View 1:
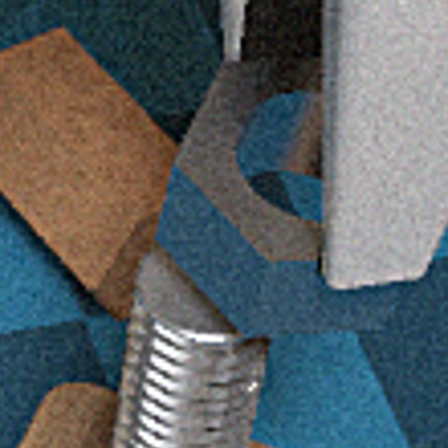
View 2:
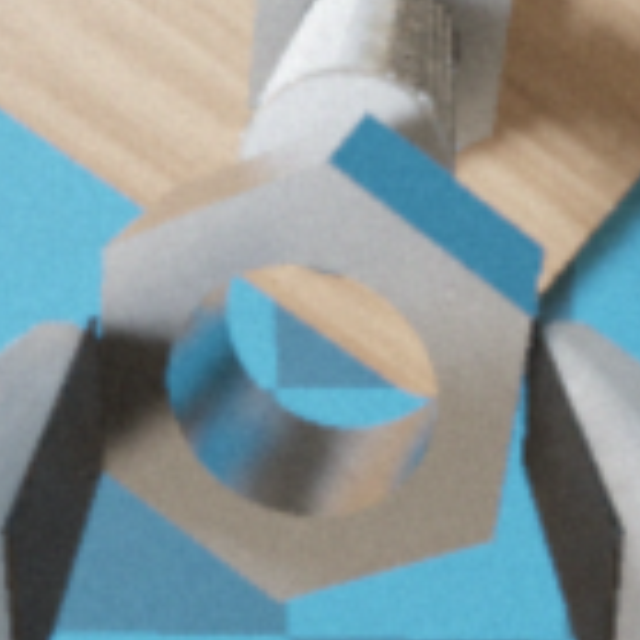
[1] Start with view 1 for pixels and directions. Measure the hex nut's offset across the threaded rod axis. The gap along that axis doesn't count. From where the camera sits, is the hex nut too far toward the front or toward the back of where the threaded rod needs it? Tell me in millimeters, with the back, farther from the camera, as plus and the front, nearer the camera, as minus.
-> +5 mm
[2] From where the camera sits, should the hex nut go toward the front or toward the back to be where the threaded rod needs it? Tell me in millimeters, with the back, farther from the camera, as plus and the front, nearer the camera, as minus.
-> -5 mm
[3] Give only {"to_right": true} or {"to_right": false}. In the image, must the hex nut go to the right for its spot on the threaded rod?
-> {"to_right": false}
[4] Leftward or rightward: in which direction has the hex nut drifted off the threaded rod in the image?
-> Rightward
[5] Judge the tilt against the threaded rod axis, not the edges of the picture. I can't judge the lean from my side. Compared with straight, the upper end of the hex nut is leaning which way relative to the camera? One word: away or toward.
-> toward
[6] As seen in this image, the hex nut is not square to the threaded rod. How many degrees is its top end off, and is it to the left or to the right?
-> 3 degrees, to the right
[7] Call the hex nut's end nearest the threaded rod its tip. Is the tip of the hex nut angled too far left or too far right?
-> Too far left
